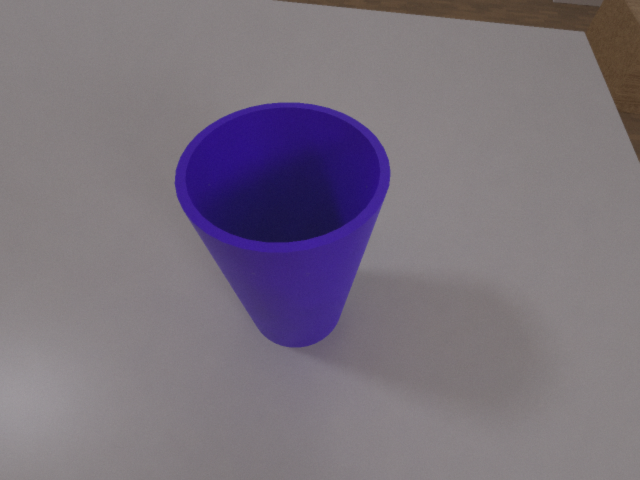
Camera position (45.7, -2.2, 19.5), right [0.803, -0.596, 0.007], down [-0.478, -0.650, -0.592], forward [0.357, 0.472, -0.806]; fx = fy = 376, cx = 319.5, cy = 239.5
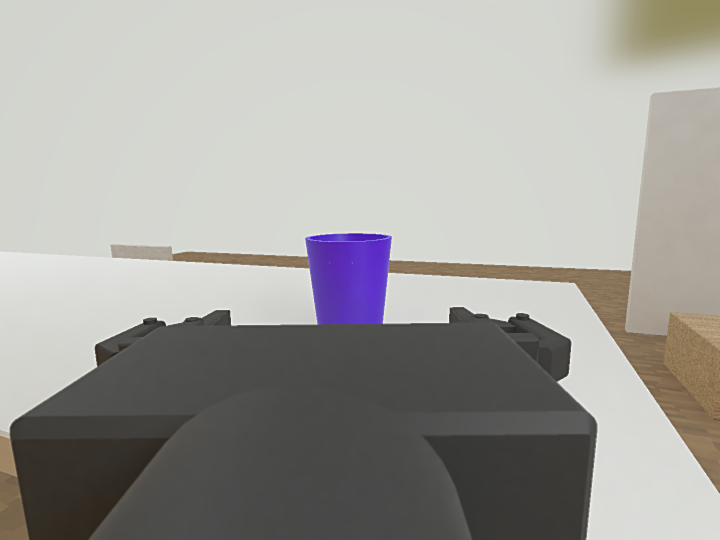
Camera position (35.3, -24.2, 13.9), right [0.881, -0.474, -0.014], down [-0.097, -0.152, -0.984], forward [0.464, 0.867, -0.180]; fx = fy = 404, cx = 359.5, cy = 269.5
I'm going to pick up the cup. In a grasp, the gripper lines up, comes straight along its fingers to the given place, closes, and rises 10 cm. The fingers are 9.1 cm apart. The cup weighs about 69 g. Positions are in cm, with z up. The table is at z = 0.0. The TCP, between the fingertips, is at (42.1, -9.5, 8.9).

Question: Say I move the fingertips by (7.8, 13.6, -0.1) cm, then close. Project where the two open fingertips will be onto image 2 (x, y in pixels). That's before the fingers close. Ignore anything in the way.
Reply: (298, 262) and (411, 260)

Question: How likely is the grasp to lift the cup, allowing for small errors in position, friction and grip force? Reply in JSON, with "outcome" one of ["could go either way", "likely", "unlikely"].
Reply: {"outcome": "unlikely"}
